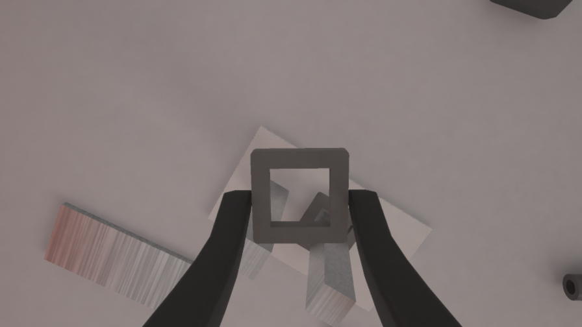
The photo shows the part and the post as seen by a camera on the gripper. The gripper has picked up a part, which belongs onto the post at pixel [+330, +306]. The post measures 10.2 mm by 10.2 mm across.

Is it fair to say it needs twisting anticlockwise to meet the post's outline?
No
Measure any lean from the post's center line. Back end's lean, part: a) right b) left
a
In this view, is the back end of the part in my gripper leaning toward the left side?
No
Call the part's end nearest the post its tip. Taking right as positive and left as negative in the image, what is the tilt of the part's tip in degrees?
-4.1°
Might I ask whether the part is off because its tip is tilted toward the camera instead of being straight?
No
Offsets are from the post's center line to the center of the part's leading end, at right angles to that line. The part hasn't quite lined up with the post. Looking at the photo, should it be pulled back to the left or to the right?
It should be pulled back to the right.
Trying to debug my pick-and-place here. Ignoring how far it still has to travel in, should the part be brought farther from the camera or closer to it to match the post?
Farther
